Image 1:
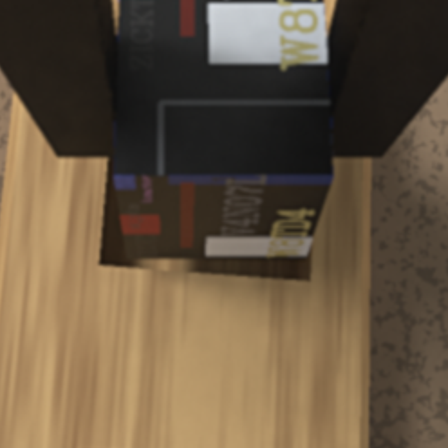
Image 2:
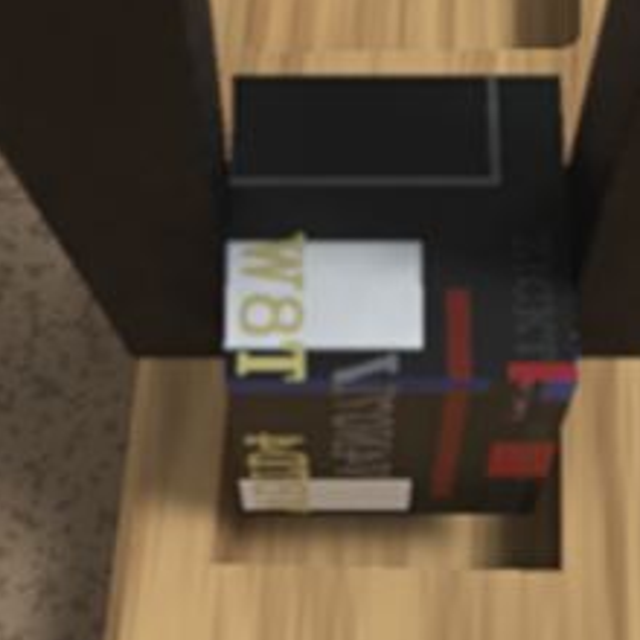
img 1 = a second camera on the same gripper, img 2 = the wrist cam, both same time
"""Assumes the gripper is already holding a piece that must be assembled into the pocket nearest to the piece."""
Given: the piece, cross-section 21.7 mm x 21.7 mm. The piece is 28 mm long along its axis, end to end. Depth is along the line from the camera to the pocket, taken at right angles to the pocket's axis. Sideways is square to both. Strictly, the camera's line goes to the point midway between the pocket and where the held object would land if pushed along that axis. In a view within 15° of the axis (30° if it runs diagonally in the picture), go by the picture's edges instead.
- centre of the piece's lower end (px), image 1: (215, 176)
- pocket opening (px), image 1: (210, 170)
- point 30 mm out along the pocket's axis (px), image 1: (244, 92)
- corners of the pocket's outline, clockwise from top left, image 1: (114, 64), (315, 82), (310, 281), (98, 265)
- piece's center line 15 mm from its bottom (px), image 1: (218, 128)
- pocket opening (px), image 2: (393, 409)
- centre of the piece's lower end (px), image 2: (387, 382)
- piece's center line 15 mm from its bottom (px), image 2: (393, 304)
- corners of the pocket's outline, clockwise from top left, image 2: (240, 264), (562, 265), (563, 571), (211, 564)
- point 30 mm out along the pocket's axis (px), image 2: (363, 201)
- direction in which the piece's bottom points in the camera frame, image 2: [0.00, 0.38, 0.92]
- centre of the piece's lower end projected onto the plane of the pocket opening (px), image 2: (389, 395)
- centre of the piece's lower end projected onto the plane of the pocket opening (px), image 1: (213, 180)
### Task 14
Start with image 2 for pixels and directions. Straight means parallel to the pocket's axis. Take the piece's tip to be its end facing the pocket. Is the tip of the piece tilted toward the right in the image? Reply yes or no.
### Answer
no
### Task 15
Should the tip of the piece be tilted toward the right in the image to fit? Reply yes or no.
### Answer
yes
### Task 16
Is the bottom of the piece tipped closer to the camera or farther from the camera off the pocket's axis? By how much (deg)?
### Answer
7° farther
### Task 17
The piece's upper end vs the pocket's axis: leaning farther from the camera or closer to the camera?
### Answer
closer
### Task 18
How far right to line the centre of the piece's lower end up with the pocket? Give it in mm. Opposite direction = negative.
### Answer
0
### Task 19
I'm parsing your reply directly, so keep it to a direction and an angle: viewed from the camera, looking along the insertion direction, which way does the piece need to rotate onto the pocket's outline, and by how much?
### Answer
clockwise 3°
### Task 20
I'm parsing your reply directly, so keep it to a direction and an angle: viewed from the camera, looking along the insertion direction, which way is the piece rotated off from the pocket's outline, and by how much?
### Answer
counterclockwise 3°
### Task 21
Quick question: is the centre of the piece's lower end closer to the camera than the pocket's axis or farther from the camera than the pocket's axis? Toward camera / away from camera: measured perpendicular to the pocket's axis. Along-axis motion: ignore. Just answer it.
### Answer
farther
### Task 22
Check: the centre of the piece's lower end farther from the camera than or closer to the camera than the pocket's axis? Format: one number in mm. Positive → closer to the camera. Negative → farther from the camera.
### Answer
-1
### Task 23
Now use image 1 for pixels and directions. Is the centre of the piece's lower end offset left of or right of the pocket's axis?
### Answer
right
